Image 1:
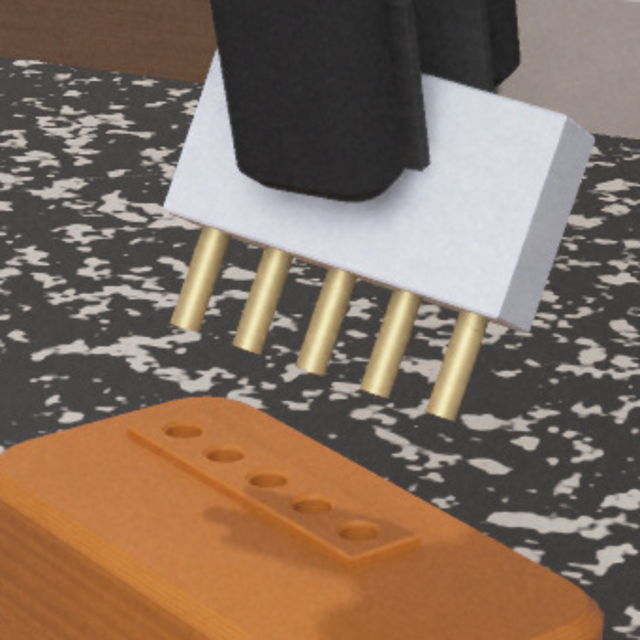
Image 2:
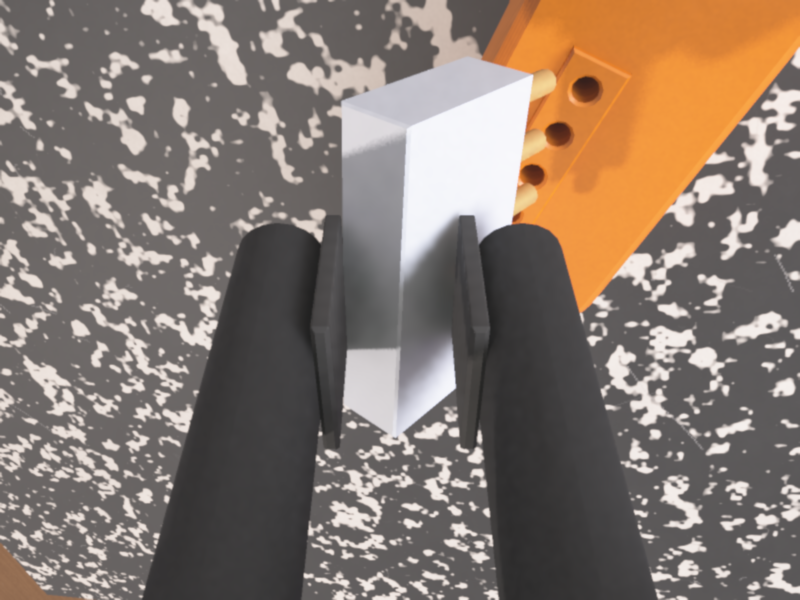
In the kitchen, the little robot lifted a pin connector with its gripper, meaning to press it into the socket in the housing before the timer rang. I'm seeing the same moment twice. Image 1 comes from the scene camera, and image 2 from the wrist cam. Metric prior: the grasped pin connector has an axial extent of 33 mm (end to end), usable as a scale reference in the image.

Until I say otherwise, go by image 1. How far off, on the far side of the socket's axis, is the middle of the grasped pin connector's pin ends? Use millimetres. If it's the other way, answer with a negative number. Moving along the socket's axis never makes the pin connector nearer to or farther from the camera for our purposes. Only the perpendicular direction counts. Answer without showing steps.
-2.3

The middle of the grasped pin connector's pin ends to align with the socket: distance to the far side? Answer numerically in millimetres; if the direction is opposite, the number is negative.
2.3

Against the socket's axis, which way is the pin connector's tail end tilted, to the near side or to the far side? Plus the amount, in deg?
Far side, 23°

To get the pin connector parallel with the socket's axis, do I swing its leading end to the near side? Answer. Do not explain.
No
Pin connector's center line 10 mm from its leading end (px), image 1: (340, 282)
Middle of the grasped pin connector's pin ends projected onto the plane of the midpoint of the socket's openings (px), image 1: (309, 487)
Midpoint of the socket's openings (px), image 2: (531, 176)

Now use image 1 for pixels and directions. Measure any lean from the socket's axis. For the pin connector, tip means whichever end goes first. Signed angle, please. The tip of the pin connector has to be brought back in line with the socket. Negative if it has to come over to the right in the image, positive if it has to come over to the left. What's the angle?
-19°

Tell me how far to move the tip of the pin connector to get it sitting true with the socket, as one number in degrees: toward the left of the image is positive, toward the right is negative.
-19°
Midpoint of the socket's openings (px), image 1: (268, 477)
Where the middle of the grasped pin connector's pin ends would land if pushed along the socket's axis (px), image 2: (533, 148)
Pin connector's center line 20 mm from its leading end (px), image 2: (440, 246)

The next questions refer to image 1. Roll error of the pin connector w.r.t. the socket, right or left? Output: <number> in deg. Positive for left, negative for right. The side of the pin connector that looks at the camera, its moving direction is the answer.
-22
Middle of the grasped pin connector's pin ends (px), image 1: (309, 371)
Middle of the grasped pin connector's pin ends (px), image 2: (527, 193)
